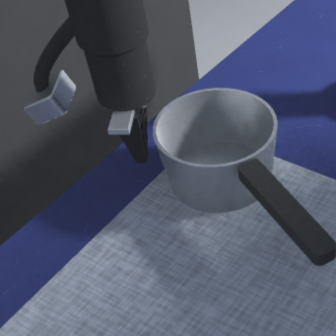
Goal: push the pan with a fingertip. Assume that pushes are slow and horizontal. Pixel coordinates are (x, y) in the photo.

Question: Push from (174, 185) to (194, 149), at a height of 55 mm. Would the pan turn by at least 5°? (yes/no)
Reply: yes
